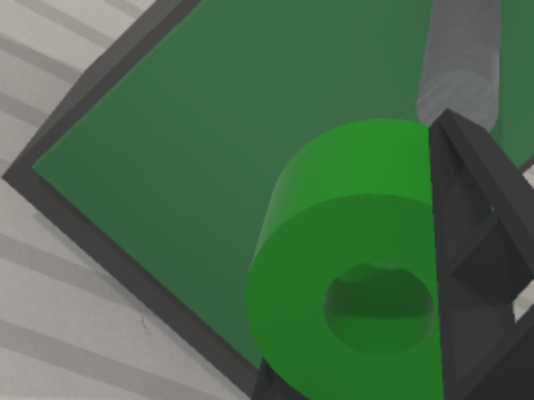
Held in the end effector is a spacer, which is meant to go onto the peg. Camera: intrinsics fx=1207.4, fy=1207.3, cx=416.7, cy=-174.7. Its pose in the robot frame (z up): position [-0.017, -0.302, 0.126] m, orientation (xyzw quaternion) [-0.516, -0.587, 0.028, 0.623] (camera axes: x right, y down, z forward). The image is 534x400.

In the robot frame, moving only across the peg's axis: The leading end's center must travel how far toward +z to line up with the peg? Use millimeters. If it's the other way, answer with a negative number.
7.3
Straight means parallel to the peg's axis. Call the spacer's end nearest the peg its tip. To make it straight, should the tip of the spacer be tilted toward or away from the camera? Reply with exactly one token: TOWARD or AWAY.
AWAY
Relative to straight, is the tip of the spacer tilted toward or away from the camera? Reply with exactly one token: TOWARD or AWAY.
TOWARD
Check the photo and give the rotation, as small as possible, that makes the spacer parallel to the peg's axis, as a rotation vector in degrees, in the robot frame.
[-1, -2, -3]
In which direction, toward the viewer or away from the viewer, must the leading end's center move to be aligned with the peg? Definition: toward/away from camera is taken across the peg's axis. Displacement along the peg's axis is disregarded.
Toward
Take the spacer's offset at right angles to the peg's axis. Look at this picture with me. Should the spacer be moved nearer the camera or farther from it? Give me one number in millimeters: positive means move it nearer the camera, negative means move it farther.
+4.8 mm
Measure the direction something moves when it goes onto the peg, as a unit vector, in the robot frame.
[-0.85, 0.53, 0.00]
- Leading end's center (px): (390, 224)
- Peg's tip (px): (457, 107)
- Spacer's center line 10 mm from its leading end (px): (381, 286)
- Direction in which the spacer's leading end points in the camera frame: [0.06, -0.30, 0.95]
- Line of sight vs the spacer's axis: 36°
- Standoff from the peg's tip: 19.0 mm
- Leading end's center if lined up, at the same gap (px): (449, 191)
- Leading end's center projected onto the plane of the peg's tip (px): (405, 136)
